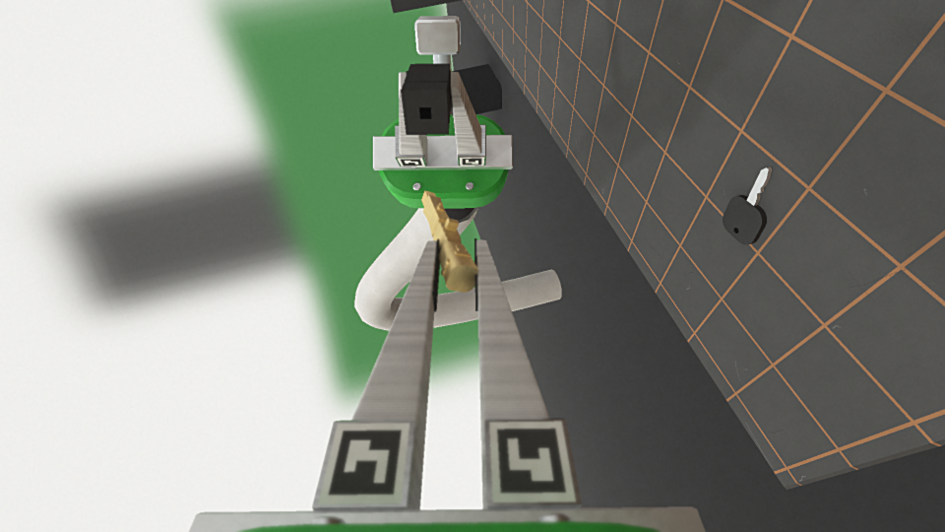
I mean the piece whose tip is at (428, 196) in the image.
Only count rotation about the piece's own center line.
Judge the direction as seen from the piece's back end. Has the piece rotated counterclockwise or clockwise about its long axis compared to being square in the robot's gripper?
clockwise
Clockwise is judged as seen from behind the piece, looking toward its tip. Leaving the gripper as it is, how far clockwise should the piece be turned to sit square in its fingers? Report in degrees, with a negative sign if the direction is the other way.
-23
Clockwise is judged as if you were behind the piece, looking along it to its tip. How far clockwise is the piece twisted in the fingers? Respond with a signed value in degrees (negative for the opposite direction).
23
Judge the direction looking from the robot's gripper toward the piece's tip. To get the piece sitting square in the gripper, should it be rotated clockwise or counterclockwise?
counterclockwise
